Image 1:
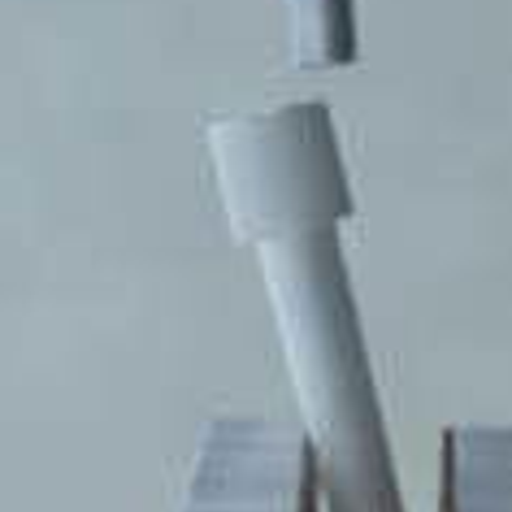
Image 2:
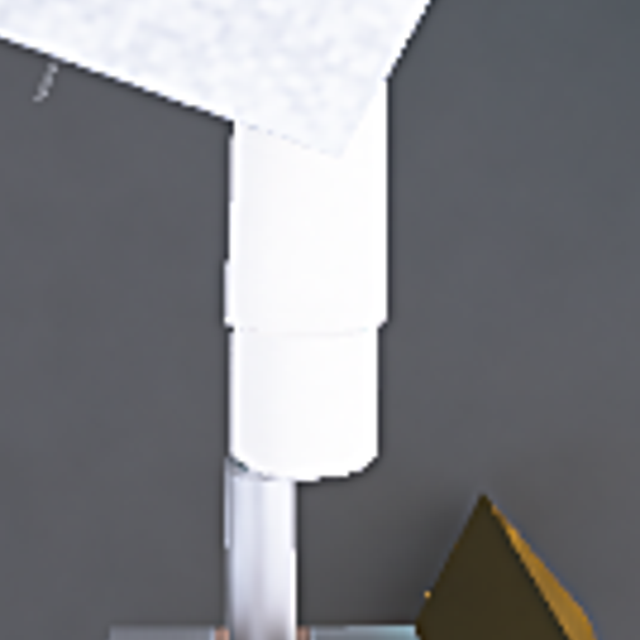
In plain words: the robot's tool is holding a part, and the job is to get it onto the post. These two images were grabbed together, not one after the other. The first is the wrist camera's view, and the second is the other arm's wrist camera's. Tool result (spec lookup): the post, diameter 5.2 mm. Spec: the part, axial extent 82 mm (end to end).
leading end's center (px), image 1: (266, 112)
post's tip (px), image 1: (328, 67)
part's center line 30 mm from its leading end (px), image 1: (356, 468)
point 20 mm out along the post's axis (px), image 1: (353, 315)
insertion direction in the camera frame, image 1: [-0.10, -0.99, 0.11]
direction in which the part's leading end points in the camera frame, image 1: [-0.25, -0.97, 0.07]
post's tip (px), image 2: (259, 457)
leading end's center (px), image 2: (302, 454)
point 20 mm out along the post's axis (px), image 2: (256, 203)
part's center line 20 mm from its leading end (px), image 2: (307, 175)
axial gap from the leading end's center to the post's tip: 0.31 cm
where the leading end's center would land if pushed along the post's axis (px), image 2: (303, 492)
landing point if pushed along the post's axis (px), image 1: (262, 75)
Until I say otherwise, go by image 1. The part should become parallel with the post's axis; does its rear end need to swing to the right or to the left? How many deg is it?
left, 9°
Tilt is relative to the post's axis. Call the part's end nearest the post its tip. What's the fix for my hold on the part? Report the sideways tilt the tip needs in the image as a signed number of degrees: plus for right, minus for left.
9°
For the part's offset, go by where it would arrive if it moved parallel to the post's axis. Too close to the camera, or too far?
Too far.
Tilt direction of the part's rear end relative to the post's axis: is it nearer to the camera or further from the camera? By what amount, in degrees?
further, 2°
